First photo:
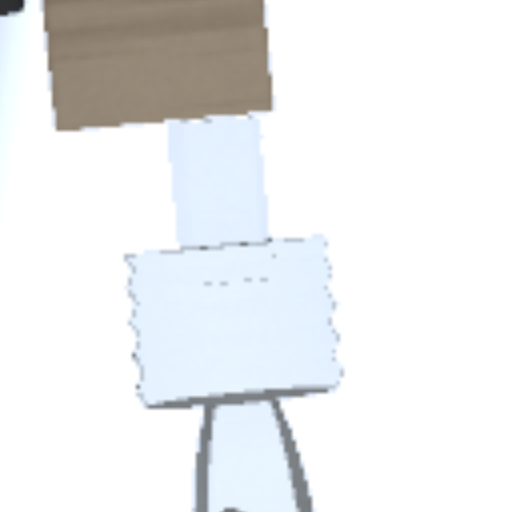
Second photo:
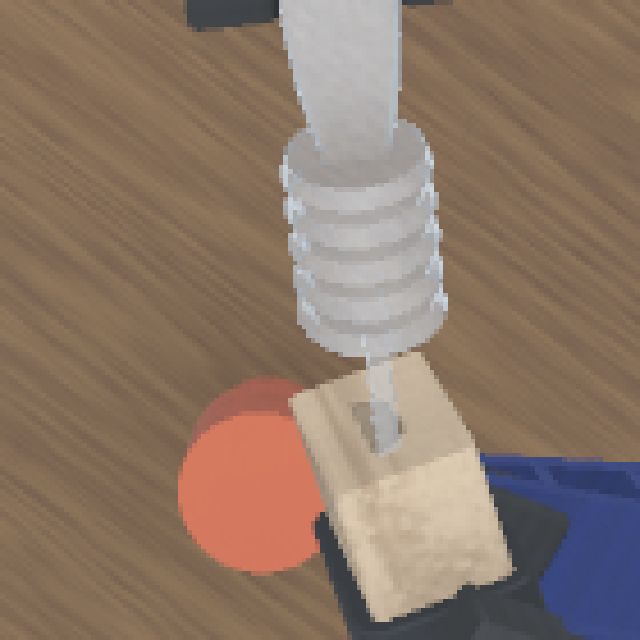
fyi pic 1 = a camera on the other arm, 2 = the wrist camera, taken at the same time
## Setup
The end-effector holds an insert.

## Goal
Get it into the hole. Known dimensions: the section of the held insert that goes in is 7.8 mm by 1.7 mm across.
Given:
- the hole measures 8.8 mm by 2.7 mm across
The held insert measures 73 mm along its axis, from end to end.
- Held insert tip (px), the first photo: x=214, y=119
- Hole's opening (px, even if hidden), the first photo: x=162, y=112
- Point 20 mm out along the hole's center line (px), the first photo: x=185, y=349
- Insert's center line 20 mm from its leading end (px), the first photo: x=238, y=363
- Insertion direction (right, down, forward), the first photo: [-0.10, -0.99, -0.14]
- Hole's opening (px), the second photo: x=377, y=420
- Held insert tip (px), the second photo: x=386, y=433
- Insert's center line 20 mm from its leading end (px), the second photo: x=358, y=185
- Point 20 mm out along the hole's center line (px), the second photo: x=303, y=191
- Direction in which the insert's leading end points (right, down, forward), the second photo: [0.13, 0.94, 0.33]
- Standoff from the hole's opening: 0.0010 m
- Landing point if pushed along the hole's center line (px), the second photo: x=390, y=443
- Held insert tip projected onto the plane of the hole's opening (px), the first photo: x=213, y=107
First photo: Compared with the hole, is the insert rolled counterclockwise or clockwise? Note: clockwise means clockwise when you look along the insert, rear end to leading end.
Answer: Clockwise
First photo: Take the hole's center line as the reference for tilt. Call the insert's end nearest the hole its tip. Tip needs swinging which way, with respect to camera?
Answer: Toward the camera.
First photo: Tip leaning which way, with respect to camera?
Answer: Away from the camera.
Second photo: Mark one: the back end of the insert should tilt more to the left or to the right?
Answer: left
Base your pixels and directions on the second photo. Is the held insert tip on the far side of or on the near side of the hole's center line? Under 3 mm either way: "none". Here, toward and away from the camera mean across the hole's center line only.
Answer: Near side
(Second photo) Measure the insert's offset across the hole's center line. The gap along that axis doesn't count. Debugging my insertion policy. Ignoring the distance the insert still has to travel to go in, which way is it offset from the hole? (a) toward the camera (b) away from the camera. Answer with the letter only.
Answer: a
